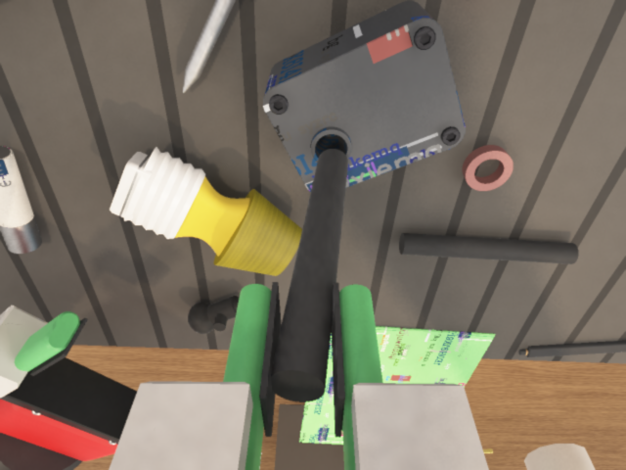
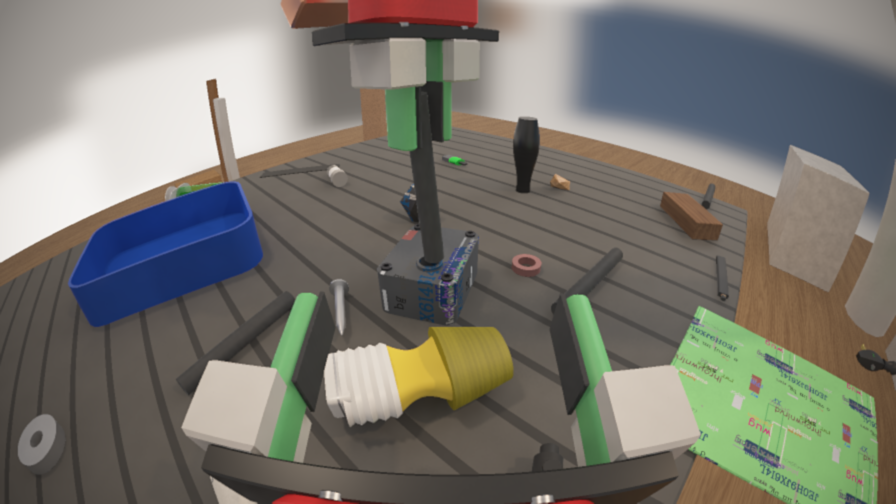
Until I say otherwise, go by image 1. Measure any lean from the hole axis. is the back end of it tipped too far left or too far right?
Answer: left

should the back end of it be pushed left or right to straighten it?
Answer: right

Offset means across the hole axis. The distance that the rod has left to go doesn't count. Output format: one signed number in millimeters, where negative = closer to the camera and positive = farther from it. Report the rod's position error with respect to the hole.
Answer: 3

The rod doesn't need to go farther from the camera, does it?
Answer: No, it doesn't.

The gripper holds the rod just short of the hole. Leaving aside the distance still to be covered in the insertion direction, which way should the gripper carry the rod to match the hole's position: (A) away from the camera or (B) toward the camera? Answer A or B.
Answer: B
